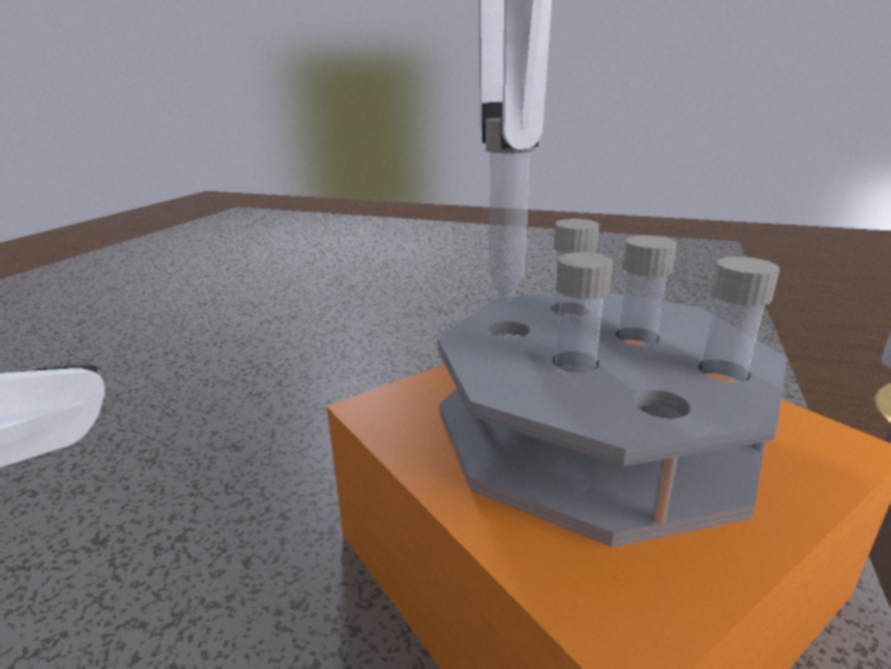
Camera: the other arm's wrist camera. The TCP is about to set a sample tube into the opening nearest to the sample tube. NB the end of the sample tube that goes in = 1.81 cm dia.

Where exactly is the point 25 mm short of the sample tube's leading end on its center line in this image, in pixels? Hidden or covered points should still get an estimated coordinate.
(506,254)

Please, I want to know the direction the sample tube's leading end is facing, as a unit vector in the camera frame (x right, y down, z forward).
[0.02, 0.91, 0.42]

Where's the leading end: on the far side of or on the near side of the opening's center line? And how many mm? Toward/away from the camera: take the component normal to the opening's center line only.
2.5 mm to the far side

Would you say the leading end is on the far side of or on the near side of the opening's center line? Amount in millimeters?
2.5 mm to the far side

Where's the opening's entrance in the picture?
(509,329)

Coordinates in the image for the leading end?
(505,300)

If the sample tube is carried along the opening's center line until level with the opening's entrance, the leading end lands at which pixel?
(504,327)

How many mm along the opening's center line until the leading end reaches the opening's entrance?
14.9 mm

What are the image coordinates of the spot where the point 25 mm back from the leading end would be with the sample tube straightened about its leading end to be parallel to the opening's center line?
(506,254)
